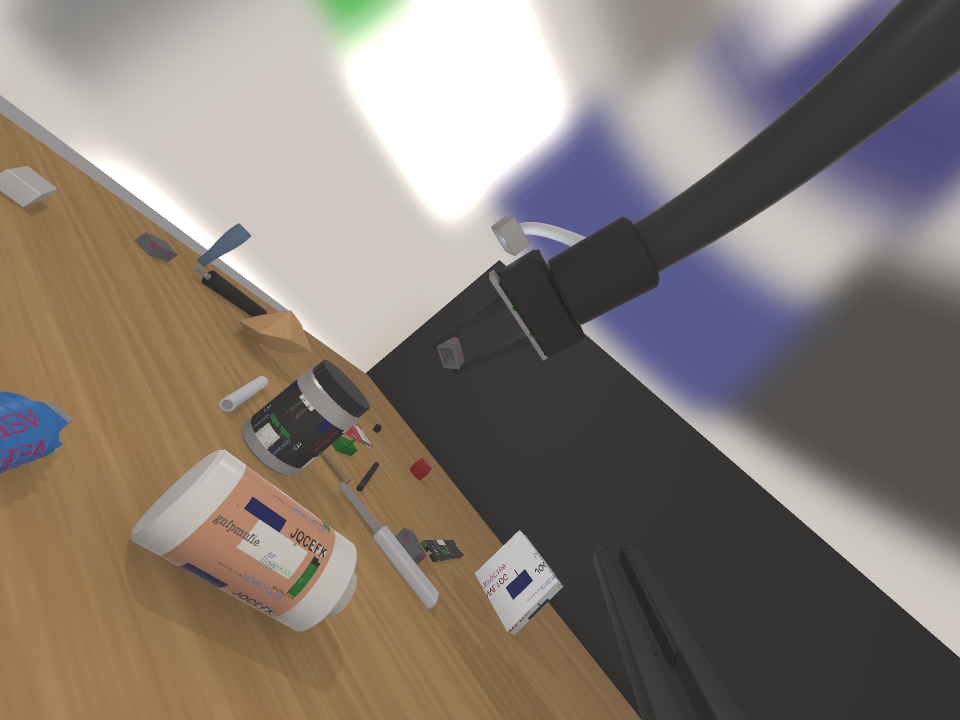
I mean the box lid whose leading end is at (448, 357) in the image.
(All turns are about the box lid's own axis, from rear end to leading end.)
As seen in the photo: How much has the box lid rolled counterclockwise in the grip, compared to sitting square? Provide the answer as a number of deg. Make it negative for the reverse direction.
-25
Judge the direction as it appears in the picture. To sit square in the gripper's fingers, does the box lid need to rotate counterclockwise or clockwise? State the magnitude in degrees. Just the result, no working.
25° counterclockwise
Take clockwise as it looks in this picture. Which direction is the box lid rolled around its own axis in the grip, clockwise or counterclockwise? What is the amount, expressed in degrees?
25° clockwise
